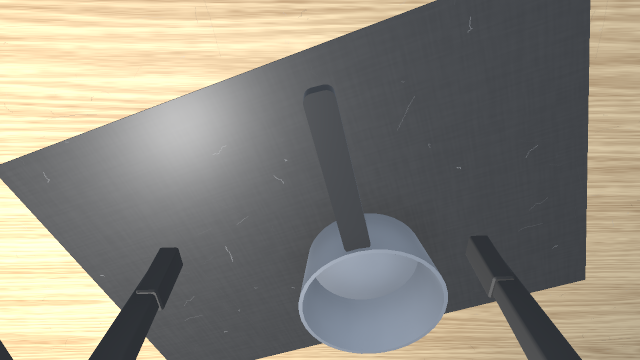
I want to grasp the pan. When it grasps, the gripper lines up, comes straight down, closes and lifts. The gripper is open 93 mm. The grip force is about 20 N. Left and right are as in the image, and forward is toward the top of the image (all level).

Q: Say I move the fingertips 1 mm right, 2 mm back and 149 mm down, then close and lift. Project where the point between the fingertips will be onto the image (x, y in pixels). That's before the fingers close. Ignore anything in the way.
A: [319, 107]

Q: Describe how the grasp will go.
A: It swings in the fingers, since they grip too far from its center of mass.

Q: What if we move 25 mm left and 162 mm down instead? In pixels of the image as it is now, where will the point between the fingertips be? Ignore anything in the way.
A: [282, 99]

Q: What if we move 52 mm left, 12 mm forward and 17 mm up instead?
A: [130, 262]
